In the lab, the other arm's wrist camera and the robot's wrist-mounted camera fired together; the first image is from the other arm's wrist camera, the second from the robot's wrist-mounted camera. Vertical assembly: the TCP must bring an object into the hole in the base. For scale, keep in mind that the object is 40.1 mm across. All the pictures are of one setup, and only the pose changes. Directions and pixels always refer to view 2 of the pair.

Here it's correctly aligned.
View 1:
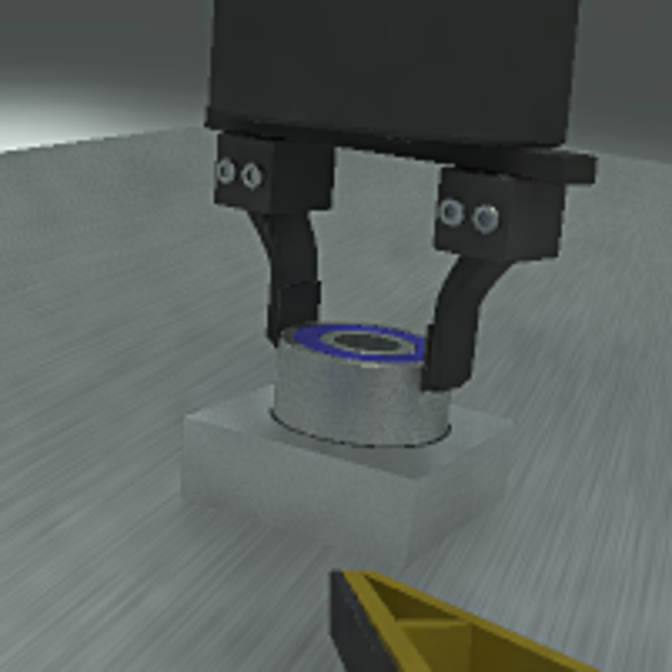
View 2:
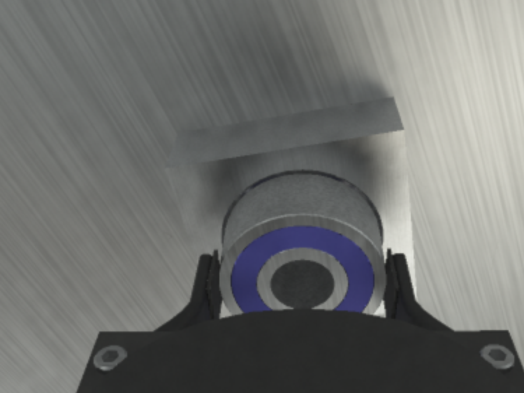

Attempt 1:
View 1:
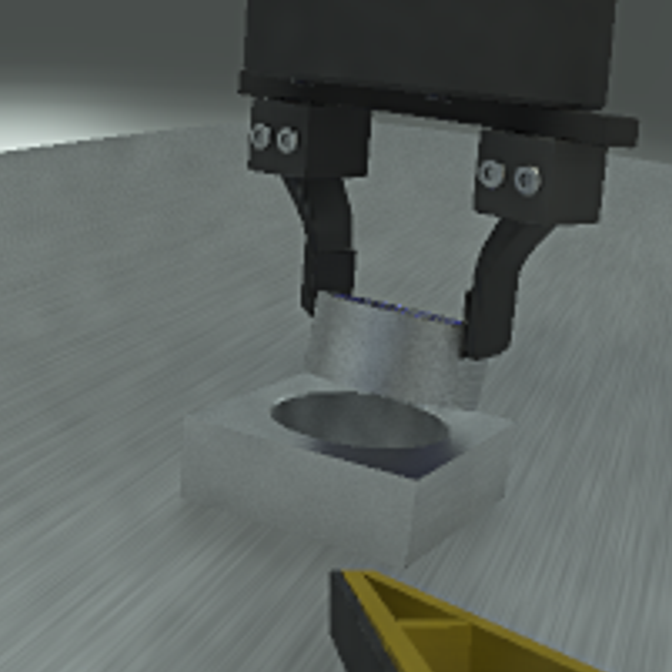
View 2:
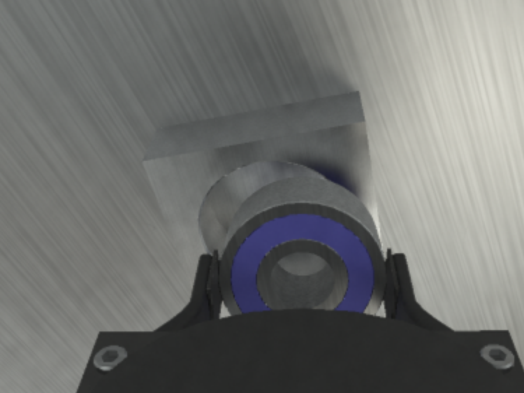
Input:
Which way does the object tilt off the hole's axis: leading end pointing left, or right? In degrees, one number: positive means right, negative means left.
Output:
1
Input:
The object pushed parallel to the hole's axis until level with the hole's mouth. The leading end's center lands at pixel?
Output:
(302,229)
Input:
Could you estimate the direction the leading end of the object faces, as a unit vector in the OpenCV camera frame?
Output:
[0.02, -0.43, 0.90]

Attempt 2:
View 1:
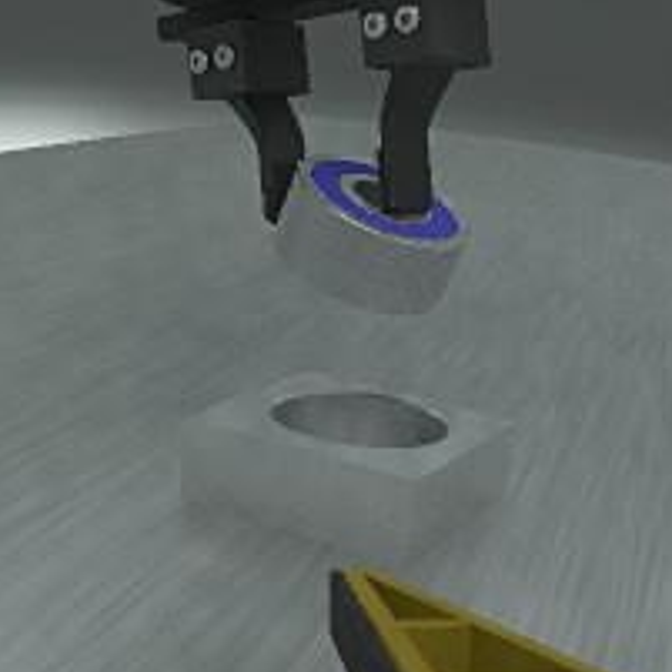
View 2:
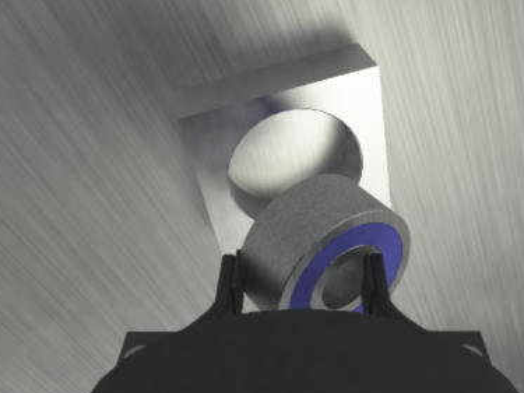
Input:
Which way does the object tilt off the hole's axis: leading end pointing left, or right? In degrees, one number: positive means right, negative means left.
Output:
-20
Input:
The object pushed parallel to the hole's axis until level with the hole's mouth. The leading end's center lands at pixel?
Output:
(279,176)
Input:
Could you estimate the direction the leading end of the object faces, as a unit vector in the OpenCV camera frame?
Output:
[-0.56, -0.55, 0.63]
